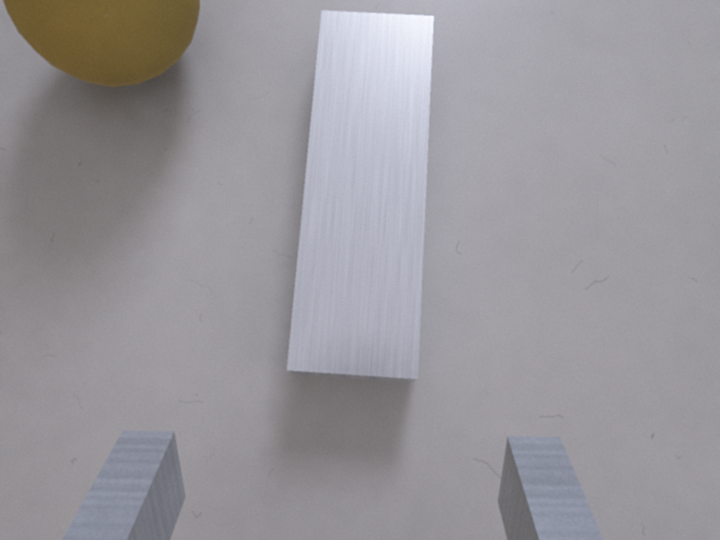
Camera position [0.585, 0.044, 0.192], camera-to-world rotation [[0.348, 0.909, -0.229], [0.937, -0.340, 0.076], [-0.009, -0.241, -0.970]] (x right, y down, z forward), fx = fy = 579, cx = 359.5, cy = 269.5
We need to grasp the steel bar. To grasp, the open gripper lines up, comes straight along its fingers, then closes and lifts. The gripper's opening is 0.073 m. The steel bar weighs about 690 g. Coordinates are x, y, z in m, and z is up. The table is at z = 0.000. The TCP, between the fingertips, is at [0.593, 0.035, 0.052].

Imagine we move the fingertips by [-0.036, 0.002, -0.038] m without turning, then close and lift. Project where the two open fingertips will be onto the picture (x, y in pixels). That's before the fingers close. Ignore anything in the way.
[193, 332] and [430, 334]

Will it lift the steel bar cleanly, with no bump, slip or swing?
No.

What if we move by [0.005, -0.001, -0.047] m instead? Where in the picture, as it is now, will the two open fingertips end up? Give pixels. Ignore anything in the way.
[229, 464] and [469, 468]

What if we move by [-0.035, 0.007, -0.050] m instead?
[218, 335] and [441, 337]

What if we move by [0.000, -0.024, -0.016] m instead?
[109, 490] and [398, 494]

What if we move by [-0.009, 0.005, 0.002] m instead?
[188, 414] and [506, 418]
